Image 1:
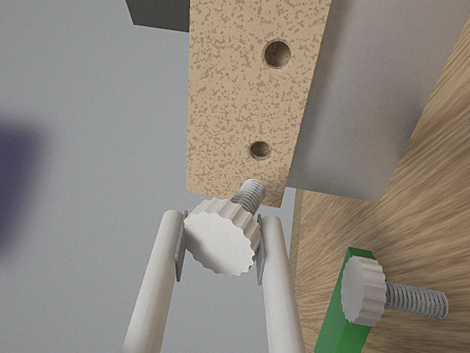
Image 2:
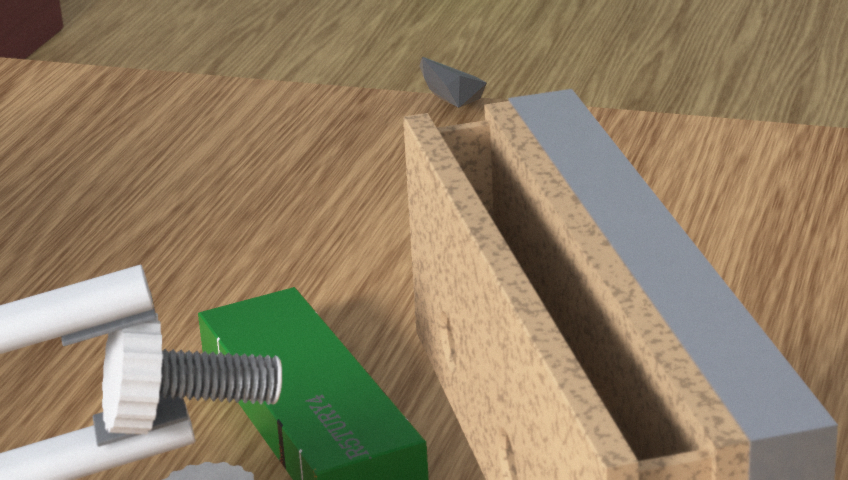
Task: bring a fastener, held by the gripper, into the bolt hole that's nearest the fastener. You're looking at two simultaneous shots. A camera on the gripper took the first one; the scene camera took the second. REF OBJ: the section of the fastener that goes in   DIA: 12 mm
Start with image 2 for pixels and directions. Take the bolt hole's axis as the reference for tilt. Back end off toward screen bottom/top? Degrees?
Toward screen top, 13°
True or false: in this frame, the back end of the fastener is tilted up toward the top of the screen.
True
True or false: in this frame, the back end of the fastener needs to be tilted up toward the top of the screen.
False
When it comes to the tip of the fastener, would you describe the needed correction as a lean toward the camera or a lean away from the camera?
Toward
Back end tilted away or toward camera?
toward
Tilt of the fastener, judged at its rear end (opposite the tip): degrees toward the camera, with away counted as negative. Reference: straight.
8°
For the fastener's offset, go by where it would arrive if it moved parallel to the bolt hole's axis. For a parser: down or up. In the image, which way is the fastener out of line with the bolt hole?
down
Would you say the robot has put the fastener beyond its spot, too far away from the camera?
No
